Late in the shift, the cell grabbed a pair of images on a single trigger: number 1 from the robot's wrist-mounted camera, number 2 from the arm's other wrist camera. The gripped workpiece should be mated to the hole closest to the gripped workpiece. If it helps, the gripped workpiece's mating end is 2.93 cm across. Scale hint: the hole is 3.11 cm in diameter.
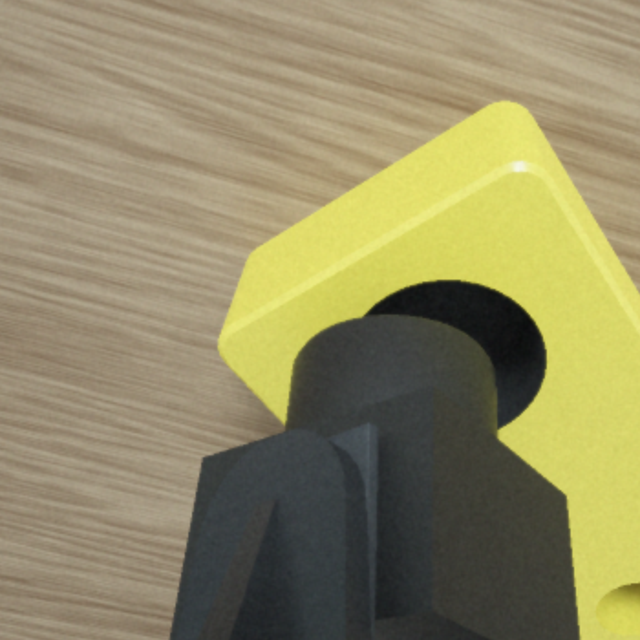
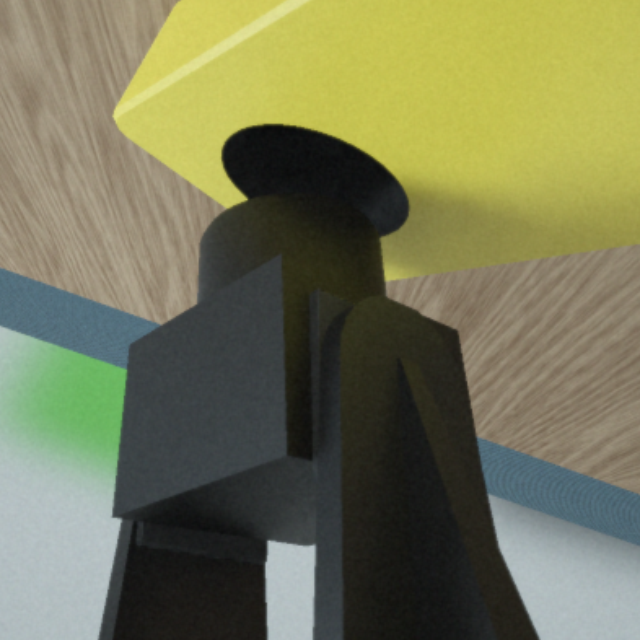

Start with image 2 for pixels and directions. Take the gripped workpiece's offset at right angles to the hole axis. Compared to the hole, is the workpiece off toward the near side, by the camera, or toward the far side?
Toward the far side, 8.7 mm.
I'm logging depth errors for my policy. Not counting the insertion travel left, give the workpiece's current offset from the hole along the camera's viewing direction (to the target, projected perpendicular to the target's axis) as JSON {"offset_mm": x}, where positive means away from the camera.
{"offset_mm": 8.7}
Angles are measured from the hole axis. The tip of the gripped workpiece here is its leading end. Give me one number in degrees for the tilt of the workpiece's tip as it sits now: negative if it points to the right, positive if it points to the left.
+20°
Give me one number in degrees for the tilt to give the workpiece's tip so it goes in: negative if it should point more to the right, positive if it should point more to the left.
-20°
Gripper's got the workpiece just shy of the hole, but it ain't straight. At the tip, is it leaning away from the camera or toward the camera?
Away
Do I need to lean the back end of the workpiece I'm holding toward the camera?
No.
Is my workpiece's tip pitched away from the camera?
Yes.
